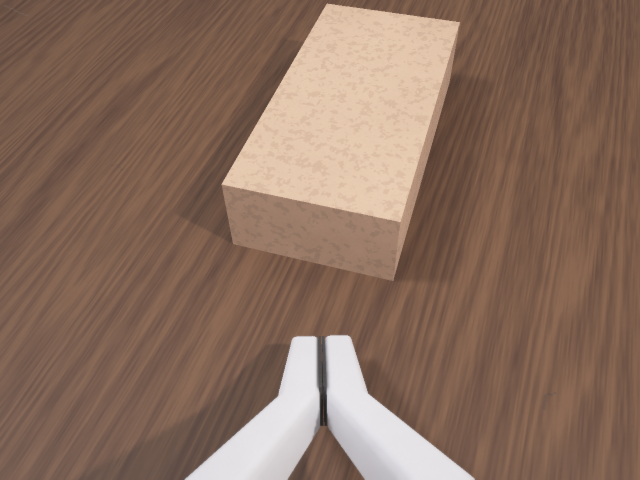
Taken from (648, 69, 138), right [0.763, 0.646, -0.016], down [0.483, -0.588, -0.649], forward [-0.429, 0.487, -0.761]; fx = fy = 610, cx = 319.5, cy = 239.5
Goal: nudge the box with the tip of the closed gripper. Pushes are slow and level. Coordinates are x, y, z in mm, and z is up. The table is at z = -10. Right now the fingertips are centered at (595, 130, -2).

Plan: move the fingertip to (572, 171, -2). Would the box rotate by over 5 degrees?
No
